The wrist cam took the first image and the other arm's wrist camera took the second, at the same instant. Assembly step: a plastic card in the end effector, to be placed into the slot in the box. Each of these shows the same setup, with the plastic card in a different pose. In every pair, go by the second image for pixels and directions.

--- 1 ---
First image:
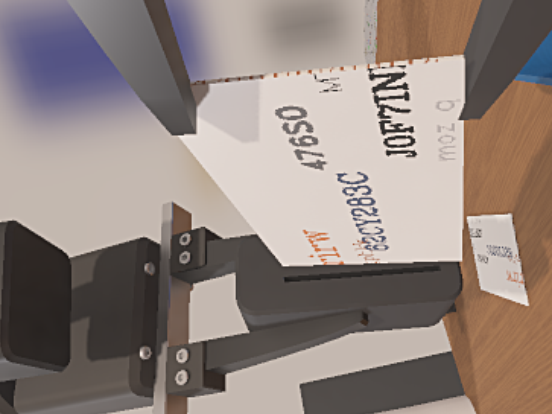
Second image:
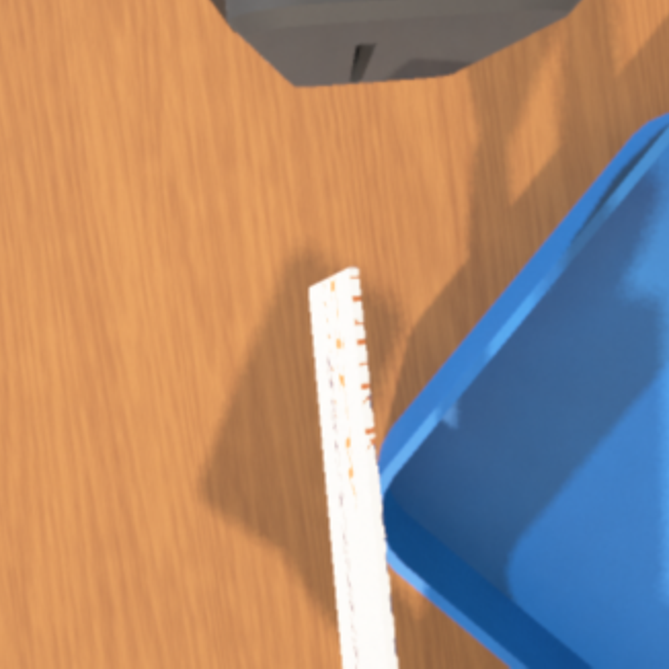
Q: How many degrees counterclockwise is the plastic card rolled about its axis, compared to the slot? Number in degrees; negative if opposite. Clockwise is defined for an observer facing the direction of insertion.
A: -8
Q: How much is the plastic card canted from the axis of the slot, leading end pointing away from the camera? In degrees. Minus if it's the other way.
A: +13
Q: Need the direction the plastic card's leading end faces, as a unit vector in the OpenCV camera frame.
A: [-0.11, -0.98, 0.16]
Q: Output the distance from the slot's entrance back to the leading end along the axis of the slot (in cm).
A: 2.78 cm

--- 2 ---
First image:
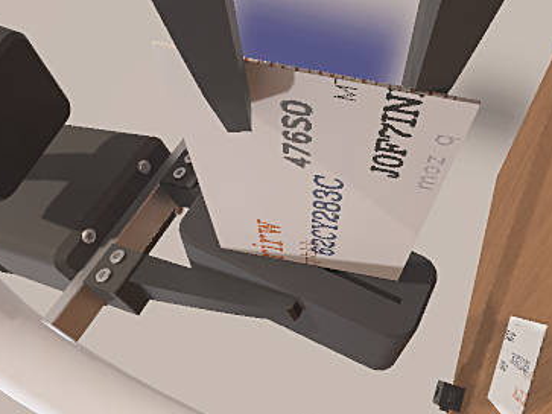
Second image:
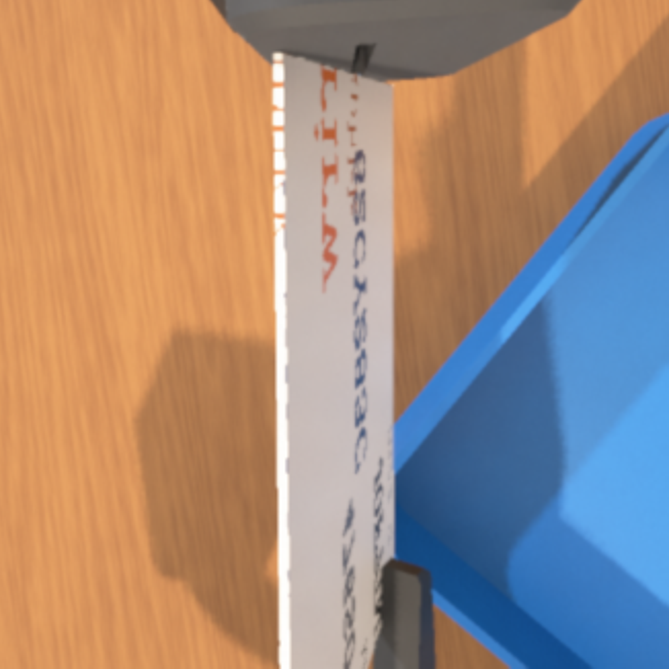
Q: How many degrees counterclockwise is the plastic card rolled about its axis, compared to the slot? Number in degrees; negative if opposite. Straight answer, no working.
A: +15
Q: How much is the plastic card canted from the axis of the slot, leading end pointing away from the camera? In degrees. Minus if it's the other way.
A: 0
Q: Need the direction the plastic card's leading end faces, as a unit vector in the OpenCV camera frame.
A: [0.00, -1.00, -0.06]
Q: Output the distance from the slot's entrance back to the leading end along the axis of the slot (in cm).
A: 0.07 cm

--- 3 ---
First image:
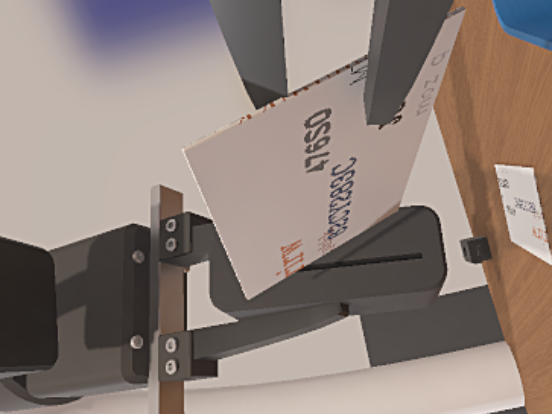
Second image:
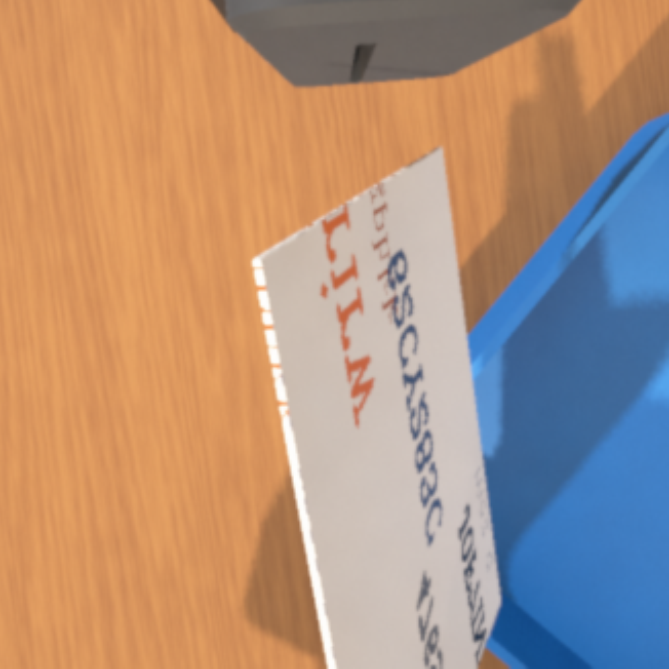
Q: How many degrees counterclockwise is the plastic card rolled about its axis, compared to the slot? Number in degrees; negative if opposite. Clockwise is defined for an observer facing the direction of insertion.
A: +28
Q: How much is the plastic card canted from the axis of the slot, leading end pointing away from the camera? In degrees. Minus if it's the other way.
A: -8
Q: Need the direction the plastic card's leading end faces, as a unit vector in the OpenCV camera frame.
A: [-0.14, -0.97, -0.20]
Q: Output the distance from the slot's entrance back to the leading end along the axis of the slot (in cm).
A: 1.59 cm

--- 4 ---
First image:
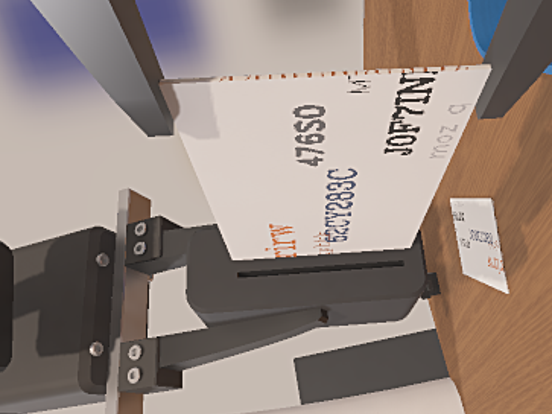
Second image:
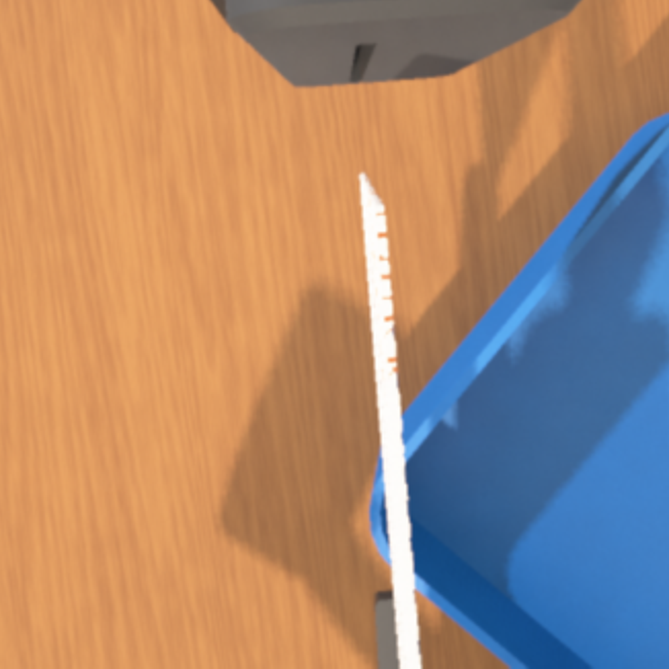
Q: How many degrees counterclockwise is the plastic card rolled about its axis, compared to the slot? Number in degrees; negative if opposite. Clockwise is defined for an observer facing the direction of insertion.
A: 0
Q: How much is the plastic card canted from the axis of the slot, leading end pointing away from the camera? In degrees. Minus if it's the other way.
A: 0
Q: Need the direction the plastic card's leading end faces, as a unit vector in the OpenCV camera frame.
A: [-0.08, -0.99, -0.06]
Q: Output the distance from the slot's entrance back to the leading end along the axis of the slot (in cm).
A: 1.56 cm
